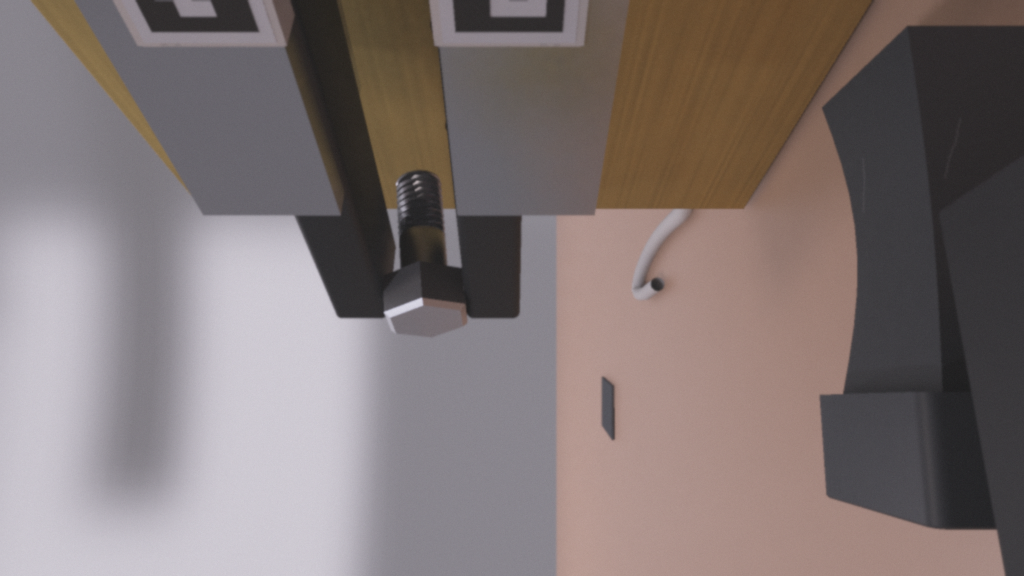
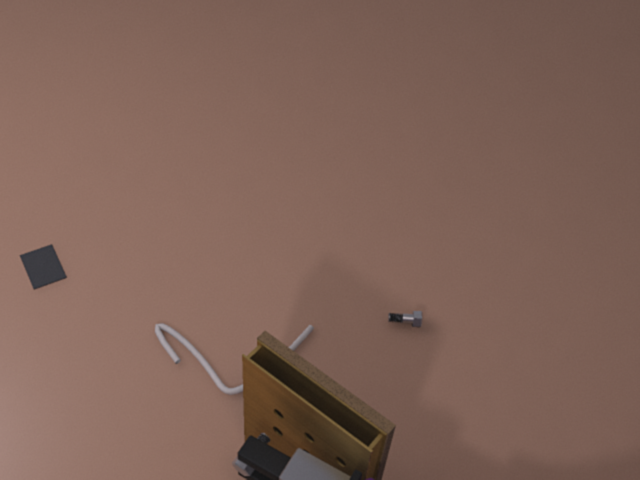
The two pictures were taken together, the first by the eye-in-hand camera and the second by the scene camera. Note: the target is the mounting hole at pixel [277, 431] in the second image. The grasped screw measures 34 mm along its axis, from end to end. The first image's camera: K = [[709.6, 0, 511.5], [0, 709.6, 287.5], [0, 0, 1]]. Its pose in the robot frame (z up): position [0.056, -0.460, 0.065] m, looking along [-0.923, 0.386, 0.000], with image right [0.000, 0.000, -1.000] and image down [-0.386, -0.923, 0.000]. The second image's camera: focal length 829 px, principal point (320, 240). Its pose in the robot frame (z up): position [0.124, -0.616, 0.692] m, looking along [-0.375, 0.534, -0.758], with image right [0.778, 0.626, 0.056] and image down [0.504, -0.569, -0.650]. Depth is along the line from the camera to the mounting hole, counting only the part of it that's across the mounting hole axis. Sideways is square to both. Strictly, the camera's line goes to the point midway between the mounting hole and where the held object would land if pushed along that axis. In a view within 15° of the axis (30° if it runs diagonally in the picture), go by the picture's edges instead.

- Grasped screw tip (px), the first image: (418, 181)
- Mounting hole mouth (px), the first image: (468, 126)
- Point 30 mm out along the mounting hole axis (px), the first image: (465, 246)
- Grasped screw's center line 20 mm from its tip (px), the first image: (423, 261)
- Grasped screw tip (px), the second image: (266, 436)
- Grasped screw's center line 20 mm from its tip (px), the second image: (250, 456)
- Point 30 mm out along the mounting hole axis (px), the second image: (253, 457)
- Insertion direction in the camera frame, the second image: [0.63, -0.57, 0.53]
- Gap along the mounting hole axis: 14 mm
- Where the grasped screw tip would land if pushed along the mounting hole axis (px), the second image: (277, 424)
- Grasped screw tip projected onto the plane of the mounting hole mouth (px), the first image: (421, 128)
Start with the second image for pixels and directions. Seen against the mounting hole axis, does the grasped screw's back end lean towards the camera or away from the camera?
Away
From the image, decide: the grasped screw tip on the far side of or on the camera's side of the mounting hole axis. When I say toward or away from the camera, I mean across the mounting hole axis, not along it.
Camera's side
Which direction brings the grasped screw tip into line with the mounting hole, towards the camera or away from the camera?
Away
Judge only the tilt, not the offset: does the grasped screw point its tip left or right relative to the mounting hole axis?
Left
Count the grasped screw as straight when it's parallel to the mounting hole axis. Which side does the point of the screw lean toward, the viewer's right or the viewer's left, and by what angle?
The viewer's left, 5.6°
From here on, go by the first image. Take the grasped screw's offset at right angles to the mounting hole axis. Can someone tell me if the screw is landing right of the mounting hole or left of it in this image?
It's landing left of it.
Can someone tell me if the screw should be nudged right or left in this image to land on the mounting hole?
It should be nudged right.
